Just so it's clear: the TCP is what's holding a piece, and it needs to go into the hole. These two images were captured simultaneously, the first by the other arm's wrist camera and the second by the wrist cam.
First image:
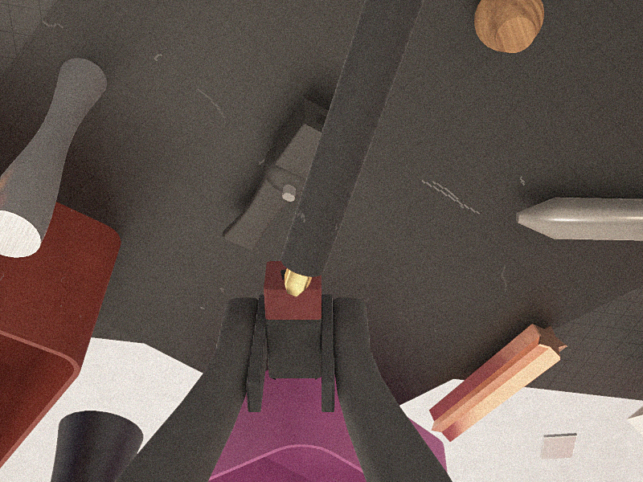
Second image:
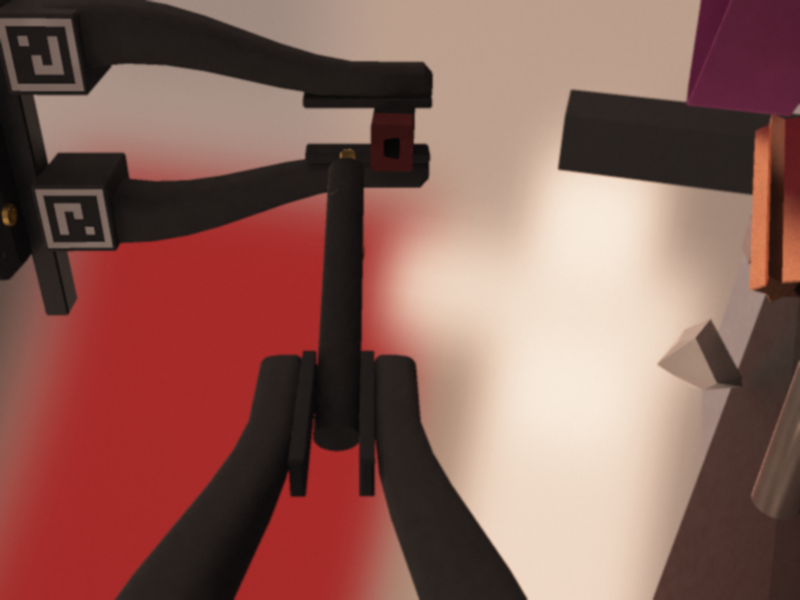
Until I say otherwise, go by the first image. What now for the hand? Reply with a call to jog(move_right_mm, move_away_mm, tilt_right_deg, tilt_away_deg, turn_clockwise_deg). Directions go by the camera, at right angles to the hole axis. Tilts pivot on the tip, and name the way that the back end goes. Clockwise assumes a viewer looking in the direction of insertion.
jog(0.2, 9.6, -17, -3, -9)
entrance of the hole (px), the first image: (293, 274)
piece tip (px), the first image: (292, 292)
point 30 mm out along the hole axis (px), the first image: (289, 130)
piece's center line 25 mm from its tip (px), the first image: (335, 169)
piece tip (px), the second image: (347, 153)
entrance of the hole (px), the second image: (391, 148)
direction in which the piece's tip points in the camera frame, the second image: [-0.02, -0.76, 0.65]
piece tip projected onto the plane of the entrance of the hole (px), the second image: (348, 148)
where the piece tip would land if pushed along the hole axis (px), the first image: (293, 305)
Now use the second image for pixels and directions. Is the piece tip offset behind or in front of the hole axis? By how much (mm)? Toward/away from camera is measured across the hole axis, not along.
behind, 1.9 mm
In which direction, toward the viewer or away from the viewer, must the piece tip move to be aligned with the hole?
toward
